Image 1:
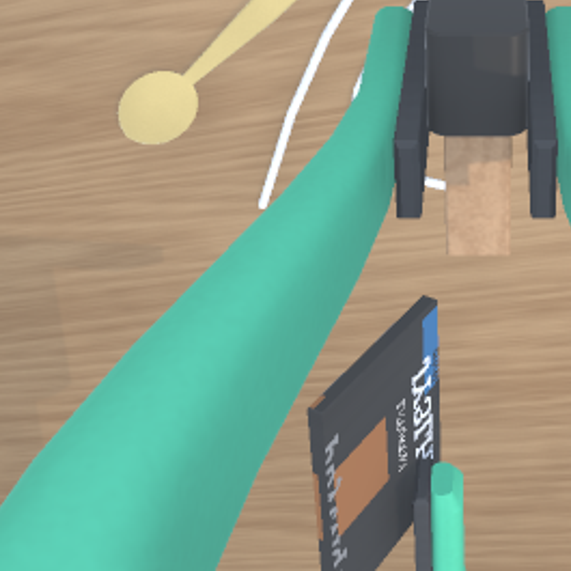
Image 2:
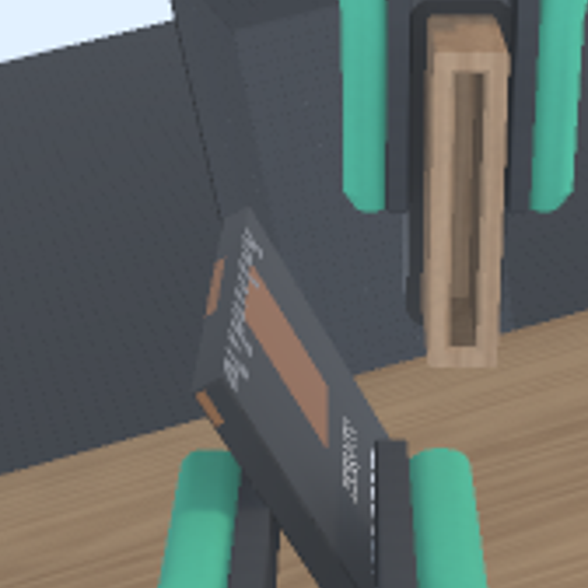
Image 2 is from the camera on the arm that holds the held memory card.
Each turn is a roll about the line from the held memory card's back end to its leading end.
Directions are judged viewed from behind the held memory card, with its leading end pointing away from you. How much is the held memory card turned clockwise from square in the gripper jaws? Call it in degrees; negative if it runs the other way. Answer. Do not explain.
-29.3

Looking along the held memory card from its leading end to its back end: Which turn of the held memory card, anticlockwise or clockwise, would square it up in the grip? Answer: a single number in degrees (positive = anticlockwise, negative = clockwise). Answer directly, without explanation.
29.3
